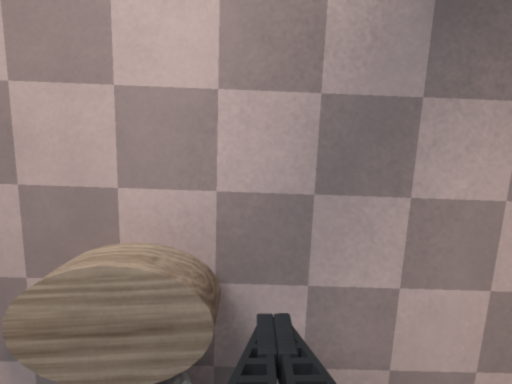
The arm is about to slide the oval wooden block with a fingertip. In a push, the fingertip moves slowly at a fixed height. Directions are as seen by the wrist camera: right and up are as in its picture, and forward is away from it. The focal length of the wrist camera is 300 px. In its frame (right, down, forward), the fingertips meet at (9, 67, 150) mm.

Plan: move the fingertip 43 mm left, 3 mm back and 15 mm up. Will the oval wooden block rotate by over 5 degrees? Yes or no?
Yes
